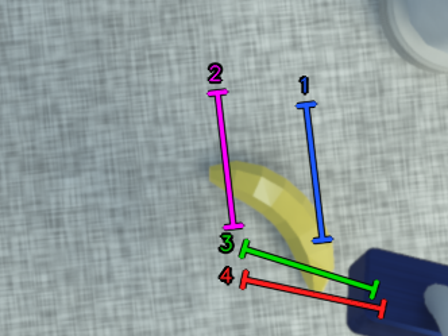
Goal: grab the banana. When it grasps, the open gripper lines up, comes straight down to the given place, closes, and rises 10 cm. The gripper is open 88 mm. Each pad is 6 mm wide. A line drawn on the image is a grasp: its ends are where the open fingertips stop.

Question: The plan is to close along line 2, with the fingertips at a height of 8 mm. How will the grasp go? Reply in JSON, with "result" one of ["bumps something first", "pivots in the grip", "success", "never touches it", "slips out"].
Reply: {"result": "slips out"}
